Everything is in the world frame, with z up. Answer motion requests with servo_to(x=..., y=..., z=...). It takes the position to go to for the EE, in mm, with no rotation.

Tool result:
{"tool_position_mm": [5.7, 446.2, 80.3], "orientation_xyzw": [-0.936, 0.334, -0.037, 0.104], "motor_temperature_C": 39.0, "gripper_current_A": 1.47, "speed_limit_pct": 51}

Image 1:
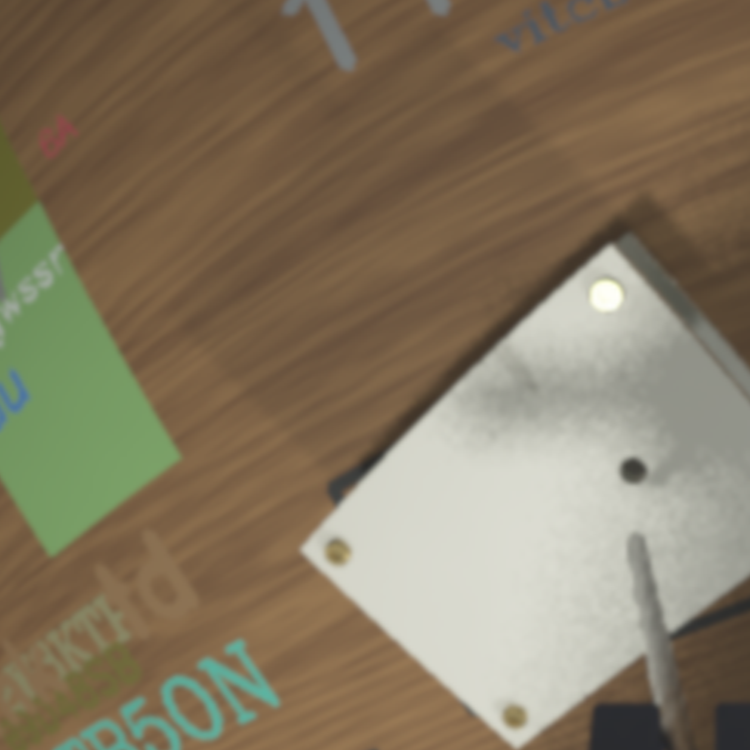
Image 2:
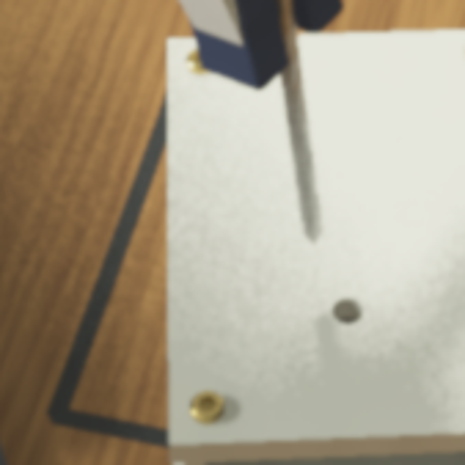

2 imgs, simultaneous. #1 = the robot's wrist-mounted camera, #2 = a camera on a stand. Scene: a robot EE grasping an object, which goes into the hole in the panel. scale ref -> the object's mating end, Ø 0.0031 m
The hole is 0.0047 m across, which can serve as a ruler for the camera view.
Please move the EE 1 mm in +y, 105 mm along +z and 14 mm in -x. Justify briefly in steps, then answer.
Now at [5.7, 446.2, 80.3]
Move by [-14.0, 1.0, 105.0]
x: 5.7 - 14.0 = -8.3
y: 446.2 + 1.0 = 447.2
z: 80.3 + 105.0 = 185.3
=> servo_to(x=-8.3, y=447.2, z=185.3)
